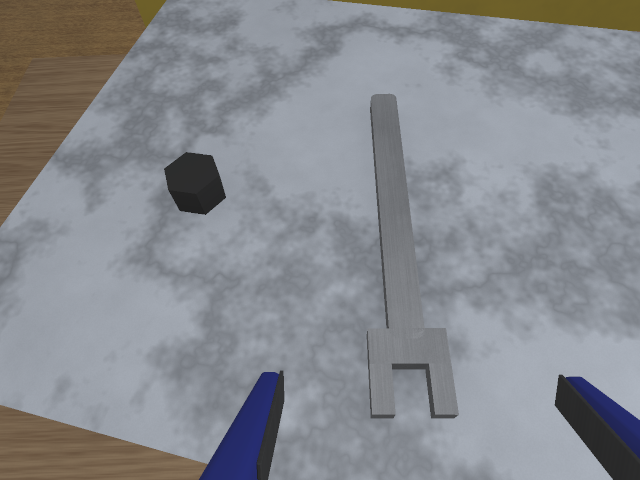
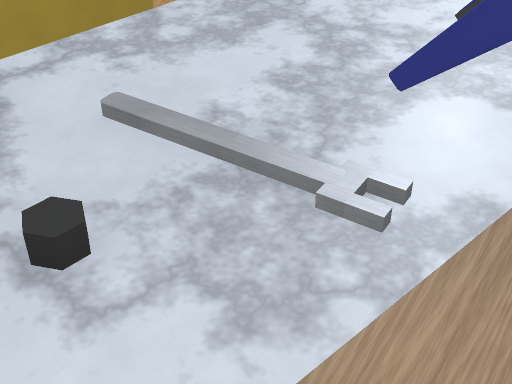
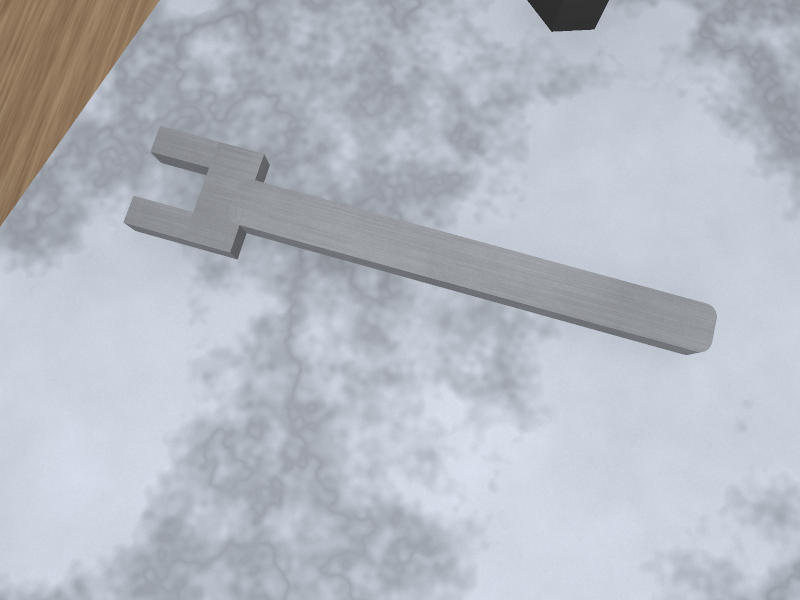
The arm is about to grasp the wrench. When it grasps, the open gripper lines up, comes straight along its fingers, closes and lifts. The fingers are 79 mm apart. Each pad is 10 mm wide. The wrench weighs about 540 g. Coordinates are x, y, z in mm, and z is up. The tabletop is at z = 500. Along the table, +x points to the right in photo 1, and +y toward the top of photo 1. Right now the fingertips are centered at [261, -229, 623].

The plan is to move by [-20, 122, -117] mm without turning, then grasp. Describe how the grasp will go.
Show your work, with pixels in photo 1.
Open fingertips: [281, 240] and [399, 240]
Their height above the table: 5 mm
Way in: a finger hits the wrench at [402, 252].
Answer: A finger hits the wrench on the way in.
